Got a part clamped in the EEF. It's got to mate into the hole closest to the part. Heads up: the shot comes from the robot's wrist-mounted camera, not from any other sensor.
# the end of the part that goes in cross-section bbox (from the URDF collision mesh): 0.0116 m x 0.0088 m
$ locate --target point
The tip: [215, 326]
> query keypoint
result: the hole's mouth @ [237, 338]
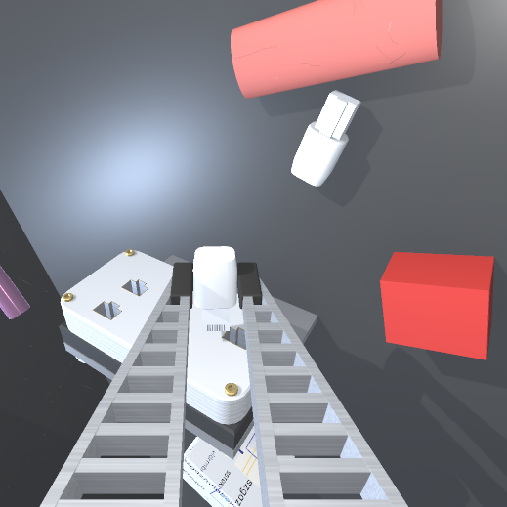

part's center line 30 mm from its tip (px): [215, 270]
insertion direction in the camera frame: [0.00, 0.80, 0.59]
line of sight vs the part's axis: 46°
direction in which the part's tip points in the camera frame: [0.02, 0.84, 0.55]
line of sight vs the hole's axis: 42°
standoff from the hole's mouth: 7 mm
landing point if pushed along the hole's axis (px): [215, 337]

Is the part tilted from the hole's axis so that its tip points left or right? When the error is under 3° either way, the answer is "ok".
ok

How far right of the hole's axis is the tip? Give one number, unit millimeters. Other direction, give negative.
-10

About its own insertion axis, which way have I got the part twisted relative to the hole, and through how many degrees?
Counterclockwise, through 34 degrees.

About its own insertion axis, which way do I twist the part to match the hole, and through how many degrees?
Clockwise, through 34 degrees.

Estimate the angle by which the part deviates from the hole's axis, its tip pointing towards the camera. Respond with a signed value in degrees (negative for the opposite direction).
+3
